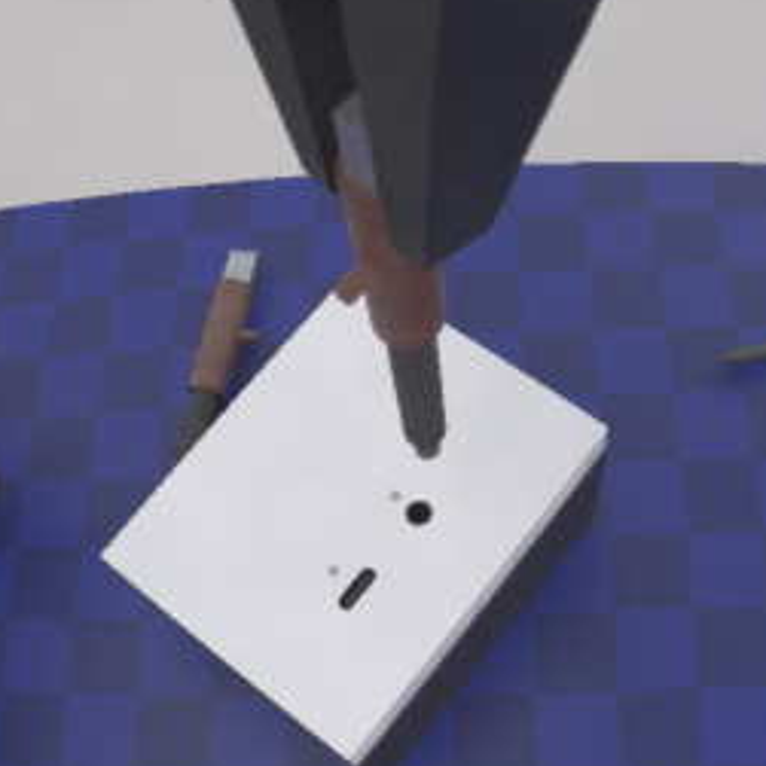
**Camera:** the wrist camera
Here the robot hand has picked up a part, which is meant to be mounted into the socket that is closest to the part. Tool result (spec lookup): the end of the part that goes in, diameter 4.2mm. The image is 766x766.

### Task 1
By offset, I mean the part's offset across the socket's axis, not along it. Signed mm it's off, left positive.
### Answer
-3.6 mm
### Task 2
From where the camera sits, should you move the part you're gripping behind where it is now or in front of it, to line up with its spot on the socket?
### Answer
In front
